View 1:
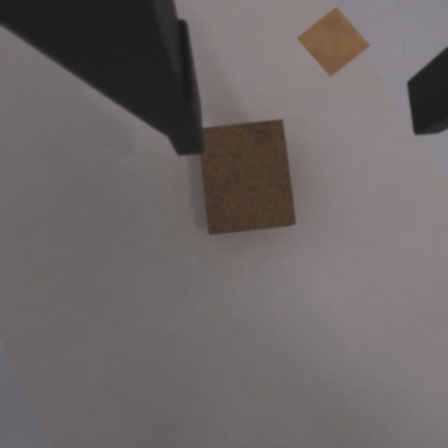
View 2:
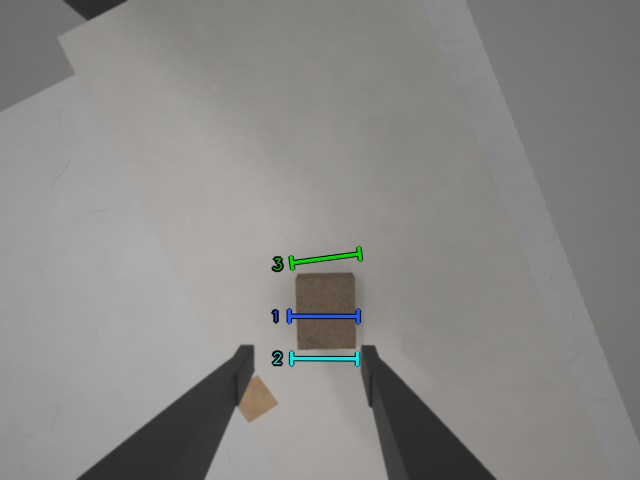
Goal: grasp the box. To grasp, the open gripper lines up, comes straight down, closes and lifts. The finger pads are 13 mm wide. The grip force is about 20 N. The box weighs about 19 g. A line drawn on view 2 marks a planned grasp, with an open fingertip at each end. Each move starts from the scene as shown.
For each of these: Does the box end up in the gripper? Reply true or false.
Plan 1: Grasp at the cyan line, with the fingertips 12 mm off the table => false
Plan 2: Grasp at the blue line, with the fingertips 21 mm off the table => true
